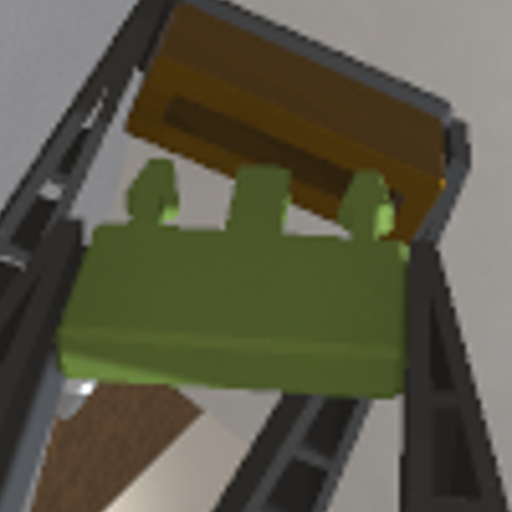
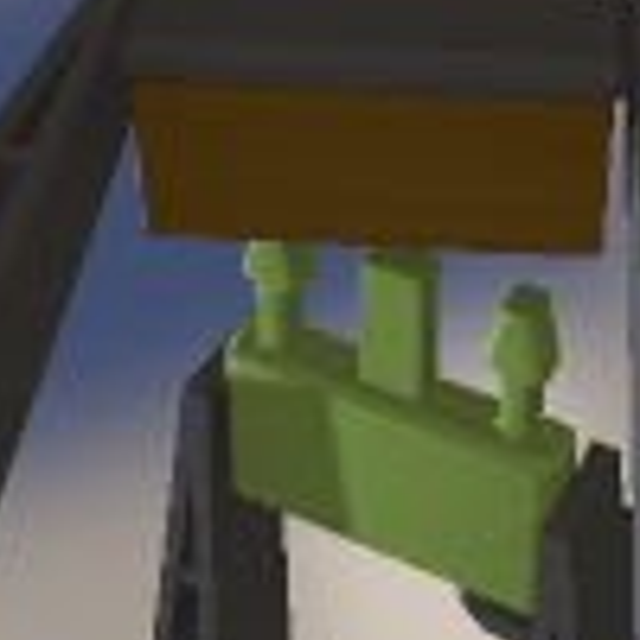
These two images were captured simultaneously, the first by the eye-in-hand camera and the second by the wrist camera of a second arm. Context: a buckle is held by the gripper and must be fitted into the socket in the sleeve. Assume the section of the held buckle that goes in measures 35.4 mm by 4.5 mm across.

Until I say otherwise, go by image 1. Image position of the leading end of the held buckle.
(264, 178)
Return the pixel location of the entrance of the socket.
(284, 158)
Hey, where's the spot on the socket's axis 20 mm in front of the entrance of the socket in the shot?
(271, 237)
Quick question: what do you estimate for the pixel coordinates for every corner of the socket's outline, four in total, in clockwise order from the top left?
(174, 92), (406, 195), (391, 221), (160, 121)
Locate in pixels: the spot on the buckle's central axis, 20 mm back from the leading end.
(249, 261)
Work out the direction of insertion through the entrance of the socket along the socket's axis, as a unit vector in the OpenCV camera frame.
[0.04, -0.47, 0.88]
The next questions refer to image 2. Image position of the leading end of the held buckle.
(399, 255)
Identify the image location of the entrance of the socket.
(379, 203)
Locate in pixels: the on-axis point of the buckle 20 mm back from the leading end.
(397, 398)
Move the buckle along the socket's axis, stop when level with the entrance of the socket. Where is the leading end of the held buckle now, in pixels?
(399, 210)
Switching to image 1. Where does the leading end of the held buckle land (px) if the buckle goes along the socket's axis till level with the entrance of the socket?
(268, 157)
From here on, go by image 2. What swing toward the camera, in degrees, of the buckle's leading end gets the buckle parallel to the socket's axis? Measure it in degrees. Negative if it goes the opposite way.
0.0
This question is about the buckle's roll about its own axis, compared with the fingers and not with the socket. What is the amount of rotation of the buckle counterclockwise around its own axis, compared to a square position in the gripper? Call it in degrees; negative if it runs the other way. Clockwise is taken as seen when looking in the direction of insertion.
0.0
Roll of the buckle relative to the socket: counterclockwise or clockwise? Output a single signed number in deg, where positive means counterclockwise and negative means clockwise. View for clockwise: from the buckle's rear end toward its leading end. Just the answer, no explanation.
23.1
